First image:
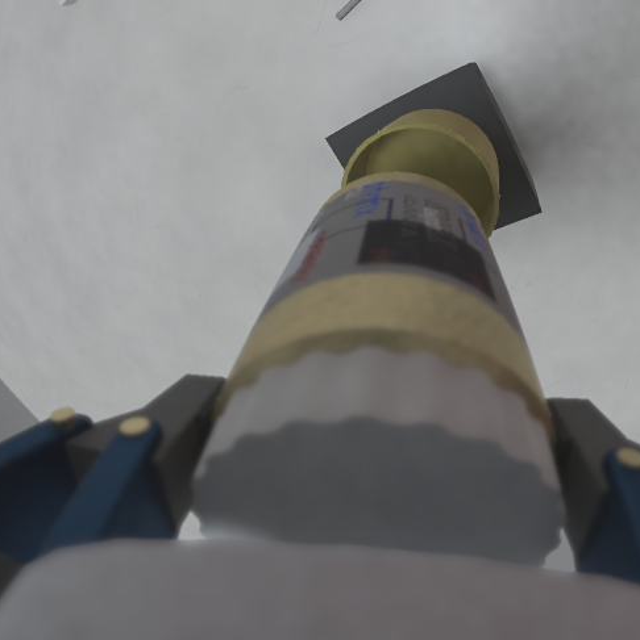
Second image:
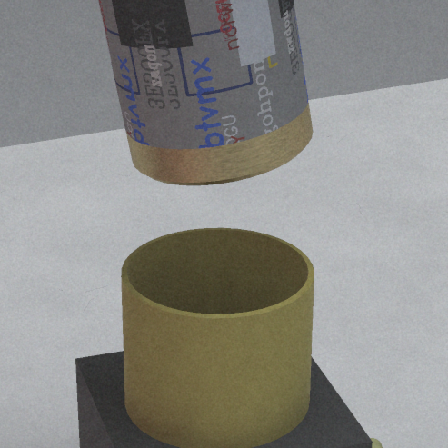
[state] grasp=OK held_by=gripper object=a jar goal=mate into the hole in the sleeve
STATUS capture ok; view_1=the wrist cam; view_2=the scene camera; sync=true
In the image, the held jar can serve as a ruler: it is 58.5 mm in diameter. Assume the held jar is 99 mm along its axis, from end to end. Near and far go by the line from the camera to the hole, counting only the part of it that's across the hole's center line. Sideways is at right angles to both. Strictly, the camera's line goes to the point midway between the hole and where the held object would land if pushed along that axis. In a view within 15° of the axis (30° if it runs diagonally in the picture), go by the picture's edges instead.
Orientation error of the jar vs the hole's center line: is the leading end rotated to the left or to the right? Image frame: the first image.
left
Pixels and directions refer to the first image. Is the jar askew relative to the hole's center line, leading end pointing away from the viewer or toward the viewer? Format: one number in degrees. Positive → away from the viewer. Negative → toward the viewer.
5
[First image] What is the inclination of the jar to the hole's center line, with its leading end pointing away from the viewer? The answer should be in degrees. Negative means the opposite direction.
5
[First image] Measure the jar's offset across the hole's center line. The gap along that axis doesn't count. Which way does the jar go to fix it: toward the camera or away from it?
Toward the camera, 5.8 mm.
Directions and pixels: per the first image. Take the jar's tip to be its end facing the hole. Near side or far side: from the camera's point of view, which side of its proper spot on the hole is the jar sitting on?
Far side
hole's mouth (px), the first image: (417, 201)
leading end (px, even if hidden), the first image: (396, 258)
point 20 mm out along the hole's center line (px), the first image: (409, 219)
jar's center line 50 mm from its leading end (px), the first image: (389, 351)
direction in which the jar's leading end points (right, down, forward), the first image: [0.04, -0.60, 0.80]
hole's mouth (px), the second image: (218, 269)
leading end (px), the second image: (223, 149)
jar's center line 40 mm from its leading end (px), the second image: (202, 30)
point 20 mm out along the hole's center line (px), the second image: (218, 214)
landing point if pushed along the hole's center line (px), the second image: (223, 261)
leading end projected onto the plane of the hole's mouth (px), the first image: (416, 216)
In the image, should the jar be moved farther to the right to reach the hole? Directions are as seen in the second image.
No
